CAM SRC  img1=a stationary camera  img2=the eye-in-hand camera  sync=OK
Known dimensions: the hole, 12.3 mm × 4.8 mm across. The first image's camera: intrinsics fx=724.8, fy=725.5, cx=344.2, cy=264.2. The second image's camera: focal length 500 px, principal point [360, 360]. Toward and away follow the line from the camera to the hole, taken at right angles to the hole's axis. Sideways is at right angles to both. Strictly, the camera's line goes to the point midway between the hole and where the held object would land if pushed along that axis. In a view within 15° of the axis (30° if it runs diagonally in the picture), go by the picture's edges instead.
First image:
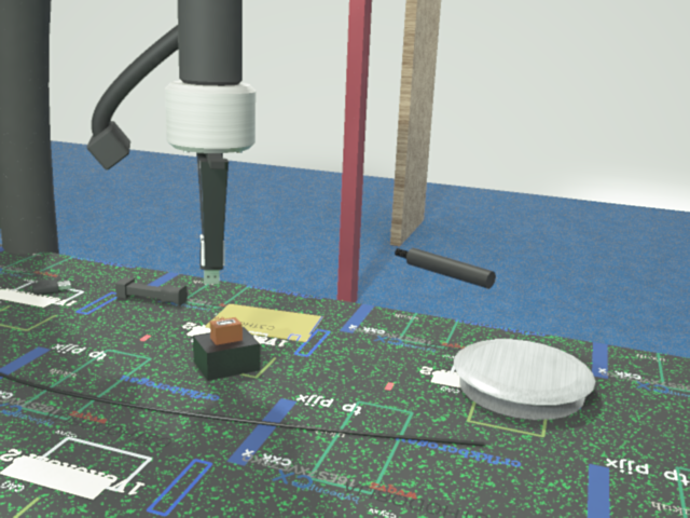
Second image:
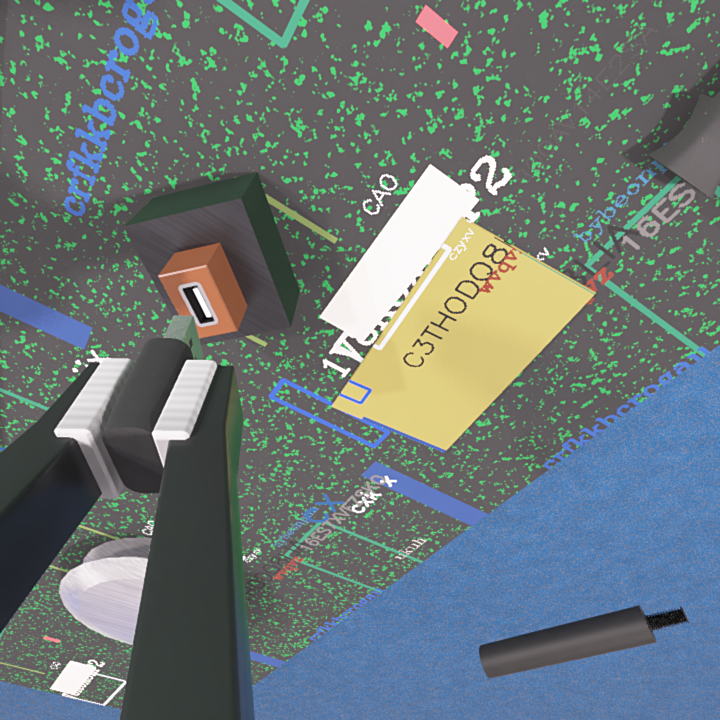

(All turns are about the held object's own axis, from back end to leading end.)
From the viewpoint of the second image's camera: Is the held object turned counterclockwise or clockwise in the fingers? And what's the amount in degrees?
0 degrees
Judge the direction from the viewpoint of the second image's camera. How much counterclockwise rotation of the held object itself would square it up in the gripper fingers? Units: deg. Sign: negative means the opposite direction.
0
